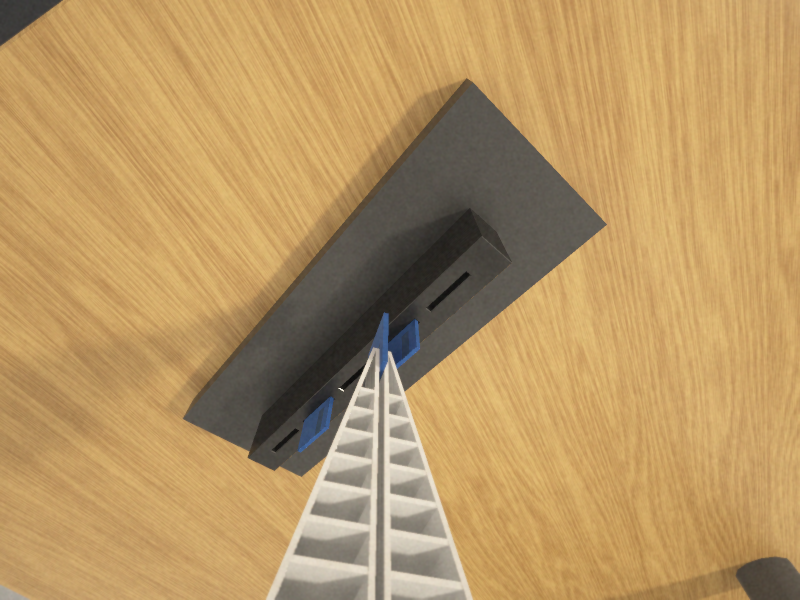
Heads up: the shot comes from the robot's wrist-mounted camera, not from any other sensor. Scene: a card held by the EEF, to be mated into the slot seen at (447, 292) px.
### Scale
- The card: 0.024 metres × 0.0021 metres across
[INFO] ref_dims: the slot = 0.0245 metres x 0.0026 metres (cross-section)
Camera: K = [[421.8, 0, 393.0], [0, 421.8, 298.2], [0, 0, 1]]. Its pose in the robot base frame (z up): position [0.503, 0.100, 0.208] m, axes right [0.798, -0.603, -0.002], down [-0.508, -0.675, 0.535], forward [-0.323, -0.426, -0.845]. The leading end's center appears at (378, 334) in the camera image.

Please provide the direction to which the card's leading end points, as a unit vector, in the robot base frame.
[-0.01, 0.00, -1.00]
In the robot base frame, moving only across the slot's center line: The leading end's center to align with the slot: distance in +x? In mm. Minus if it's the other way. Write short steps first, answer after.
Move right ≈ 31.9 mm, along [0.84, -0.54, 0.00]
Move away from the camera ≈ -14.6 mm, along [-0.54, -0.84, 0.00]
x: 31.9 × 0.84 + -14.6 × -0.54 = 34.7 mm
So: 34.7
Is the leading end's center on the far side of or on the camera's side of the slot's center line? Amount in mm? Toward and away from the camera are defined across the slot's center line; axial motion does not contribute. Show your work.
Leading end at (378, 334), slot at (447, 292)
Gap along the axis ≈ 7.8 mm
Pushed straight in, it lands at (378, 323)
Its miss has a component of 27.0 px away from the camera
Scale that way ≈ 1.85 px/mm
Offset = 27.0 / 1.85 = 14.6 mm
So: 14.6 mm to the far side
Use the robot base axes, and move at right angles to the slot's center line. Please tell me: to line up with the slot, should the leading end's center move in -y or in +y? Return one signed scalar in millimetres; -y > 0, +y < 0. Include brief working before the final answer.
Move right ≈ 31.9 mm, along [0.84, -0.54, 0.00]
Move away from the camera ≈ -14.6 mm, along [-0.54, -0.84, 0.00]
y: 31.9 × -0.54 + -14.6 × -0.84 = -5.0 mm
So: 5.0
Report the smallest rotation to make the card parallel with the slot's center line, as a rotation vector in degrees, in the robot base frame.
[0, 0, 0]
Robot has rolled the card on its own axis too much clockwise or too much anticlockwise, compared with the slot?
anticlockwise
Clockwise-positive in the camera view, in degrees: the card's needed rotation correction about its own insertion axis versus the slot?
23°
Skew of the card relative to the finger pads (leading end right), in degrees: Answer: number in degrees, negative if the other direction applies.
0
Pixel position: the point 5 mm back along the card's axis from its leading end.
(377, 341)
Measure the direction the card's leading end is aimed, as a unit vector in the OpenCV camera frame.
[0.00, -0.53, 0.85]
